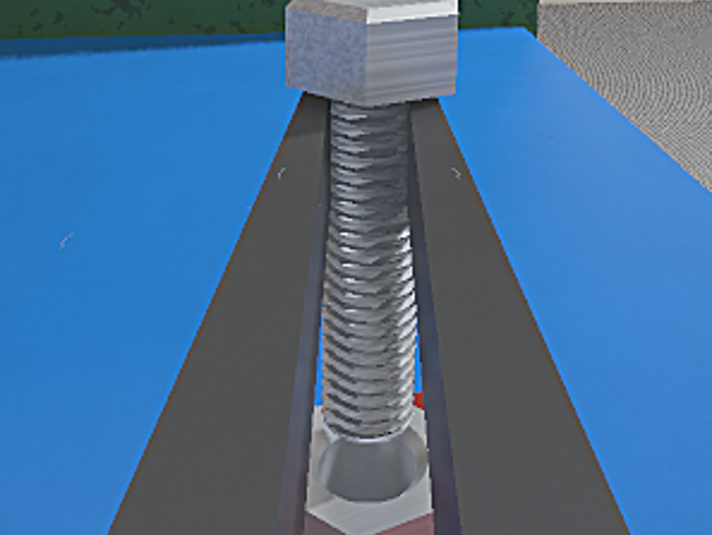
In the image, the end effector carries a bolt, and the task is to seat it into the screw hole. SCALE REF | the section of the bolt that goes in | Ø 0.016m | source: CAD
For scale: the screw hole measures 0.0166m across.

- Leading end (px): [367, 413]
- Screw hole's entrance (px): [367, 455]
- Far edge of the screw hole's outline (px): [367, 421]
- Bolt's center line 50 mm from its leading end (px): [372, 136]
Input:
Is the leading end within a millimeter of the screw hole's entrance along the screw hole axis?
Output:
No
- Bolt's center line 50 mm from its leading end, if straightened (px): [368, 133]
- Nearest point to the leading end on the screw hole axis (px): [367, 424]
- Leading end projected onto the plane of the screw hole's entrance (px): [367, 443]
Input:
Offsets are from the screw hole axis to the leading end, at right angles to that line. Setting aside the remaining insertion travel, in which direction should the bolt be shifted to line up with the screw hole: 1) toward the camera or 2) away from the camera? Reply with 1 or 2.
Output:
1
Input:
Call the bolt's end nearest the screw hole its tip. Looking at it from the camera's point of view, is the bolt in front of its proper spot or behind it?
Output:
behind
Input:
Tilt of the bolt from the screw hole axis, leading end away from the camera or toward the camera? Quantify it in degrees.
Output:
Away, 1°
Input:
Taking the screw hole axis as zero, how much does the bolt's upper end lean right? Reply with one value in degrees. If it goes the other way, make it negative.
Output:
1
